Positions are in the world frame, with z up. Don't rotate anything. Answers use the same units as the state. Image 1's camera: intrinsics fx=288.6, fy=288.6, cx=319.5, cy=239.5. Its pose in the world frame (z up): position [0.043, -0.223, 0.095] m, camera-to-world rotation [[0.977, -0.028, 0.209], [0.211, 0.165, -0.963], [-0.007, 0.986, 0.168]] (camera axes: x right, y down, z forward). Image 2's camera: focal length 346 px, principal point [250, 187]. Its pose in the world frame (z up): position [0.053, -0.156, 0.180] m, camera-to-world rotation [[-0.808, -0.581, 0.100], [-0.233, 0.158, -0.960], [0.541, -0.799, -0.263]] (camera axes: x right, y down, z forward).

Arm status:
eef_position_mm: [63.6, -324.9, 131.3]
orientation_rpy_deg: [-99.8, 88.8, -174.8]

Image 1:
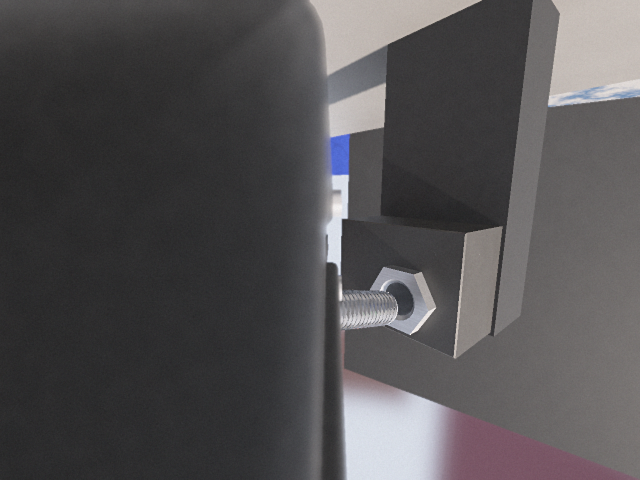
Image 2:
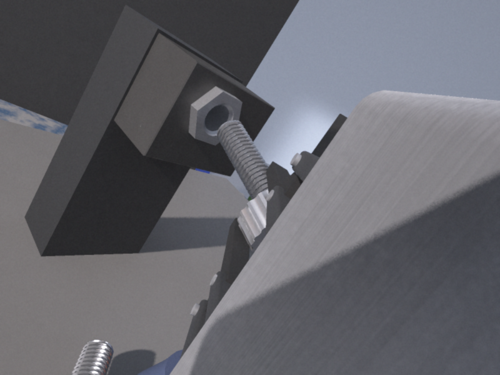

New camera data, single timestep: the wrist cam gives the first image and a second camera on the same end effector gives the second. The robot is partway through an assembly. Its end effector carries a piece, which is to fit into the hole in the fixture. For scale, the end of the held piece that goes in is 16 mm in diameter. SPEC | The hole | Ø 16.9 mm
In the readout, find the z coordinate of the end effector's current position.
131.3

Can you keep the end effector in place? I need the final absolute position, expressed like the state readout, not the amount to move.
[63.6, -324.9, 131.3]

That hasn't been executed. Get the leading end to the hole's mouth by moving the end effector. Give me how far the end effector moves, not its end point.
[10.4, -8.1, 0.0]
